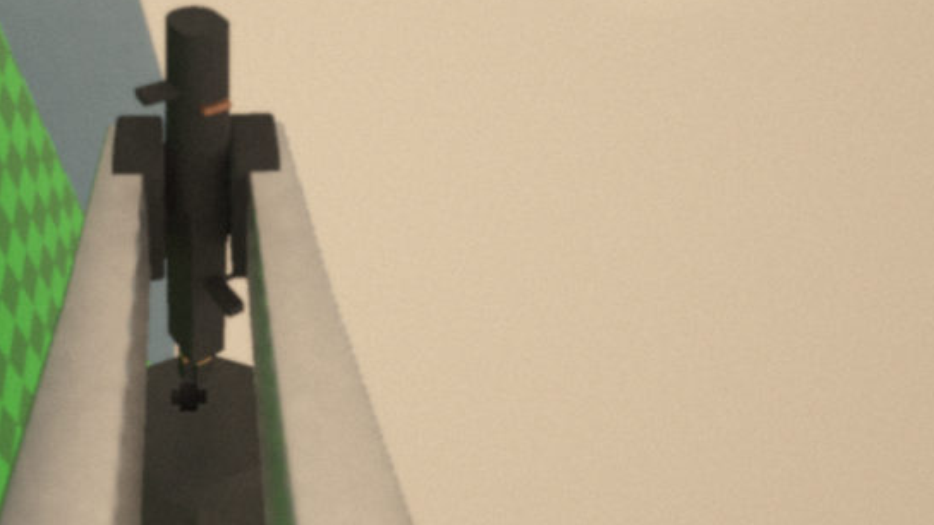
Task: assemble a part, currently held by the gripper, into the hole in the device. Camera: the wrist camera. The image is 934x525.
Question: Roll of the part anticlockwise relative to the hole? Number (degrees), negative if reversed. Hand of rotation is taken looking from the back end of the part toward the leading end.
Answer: 29.4
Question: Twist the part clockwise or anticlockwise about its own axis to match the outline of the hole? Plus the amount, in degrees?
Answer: 29.4 deg clockwise
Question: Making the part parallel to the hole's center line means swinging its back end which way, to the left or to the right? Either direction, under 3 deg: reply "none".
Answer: none
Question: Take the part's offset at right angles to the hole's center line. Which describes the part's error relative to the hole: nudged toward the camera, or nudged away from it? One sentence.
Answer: It's nudged toward the camera.
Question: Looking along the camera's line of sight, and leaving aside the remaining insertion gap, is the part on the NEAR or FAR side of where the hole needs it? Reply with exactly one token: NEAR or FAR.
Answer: NEAR
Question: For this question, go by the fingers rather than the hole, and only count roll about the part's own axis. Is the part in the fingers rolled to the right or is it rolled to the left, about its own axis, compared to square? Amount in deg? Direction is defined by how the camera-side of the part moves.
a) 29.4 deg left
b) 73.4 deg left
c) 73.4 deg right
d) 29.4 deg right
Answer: d
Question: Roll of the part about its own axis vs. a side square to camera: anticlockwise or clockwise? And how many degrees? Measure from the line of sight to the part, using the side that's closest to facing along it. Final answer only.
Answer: 30.2 deg anticlockwise
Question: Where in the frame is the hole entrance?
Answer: (188, 396)
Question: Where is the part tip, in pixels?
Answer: (195, 372)
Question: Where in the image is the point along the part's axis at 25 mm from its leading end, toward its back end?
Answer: (196, 271)
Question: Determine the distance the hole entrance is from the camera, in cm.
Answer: 17.5 cm
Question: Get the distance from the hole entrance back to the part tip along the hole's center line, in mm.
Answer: 7.8
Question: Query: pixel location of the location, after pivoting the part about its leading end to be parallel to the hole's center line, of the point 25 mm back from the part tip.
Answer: (194, 272)
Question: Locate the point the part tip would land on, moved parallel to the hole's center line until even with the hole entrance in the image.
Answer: (195, 400)
